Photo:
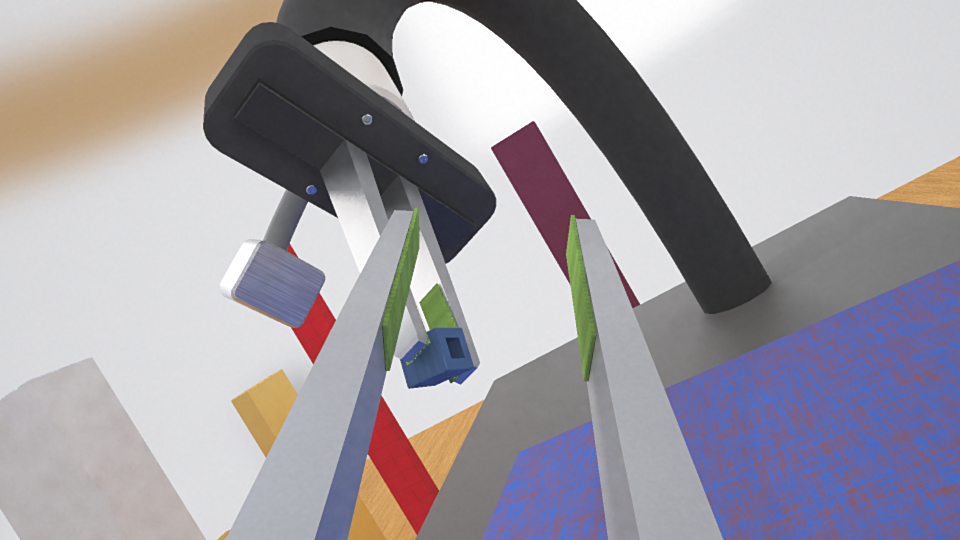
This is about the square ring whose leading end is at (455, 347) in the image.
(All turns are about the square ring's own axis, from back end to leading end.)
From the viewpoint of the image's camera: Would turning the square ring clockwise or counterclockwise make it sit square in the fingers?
Clockwise

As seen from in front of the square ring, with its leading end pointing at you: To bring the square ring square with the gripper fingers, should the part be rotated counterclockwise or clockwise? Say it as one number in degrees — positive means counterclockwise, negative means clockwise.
-23
